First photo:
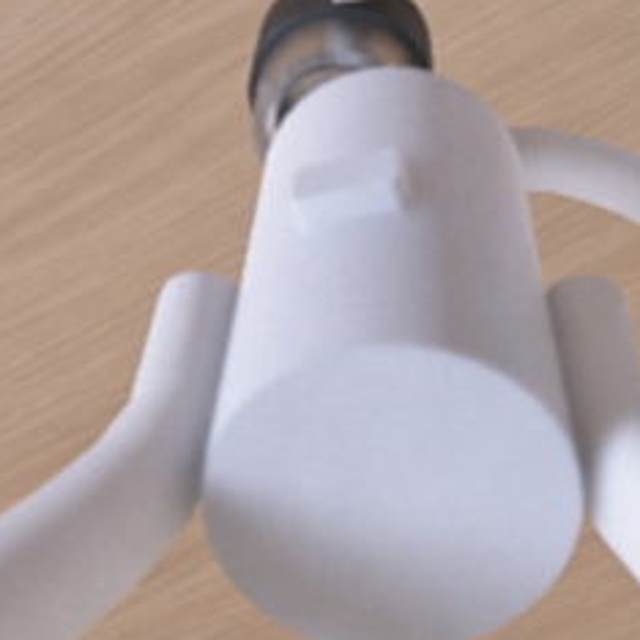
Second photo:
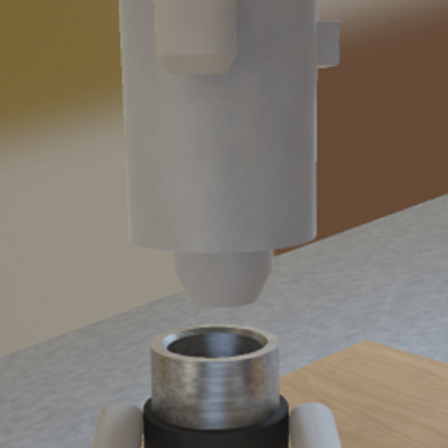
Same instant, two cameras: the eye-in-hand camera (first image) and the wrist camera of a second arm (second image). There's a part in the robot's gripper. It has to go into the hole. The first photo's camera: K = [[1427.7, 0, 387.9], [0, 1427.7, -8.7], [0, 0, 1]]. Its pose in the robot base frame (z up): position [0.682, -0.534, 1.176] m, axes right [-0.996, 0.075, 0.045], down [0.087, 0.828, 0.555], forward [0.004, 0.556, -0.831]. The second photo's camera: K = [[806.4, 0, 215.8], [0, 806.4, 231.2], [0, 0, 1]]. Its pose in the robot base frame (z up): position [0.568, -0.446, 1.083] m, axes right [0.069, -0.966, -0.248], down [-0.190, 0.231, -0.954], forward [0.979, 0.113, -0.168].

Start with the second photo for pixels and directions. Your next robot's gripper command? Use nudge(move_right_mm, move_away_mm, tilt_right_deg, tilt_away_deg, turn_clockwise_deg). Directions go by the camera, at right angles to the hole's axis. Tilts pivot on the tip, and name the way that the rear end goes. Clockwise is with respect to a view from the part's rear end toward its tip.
nudge(-1.5, 6.9, 0, 0, 0)
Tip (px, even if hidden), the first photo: (393, 144)
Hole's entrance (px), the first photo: (337, 130)
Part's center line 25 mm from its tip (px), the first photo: (392, 262)
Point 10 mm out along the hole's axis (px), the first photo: (334, 170)
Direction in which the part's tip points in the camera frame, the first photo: [0.01, -0.35, 0.94]
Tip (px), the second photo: (223, 298)
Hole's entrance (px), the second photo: (214, 341)
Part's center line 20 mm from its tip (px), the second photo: (221, 164)
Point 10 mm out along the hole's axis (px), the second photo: (213, 279)
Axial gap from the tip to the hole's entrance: 8.7 mm
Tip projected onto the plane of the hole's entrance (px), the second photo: (224, 354)
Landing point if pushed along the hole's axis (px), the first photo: (393, 111)
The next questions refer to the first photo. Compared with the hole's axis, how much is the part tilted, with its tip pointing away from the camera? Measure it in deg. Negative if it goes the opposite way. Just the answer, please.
0
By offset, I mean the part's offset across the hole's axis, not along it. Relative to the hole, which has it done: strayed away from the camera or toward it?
toward
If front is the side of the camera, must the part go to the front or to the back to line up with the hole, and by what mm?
To the back, 2.9 mm.
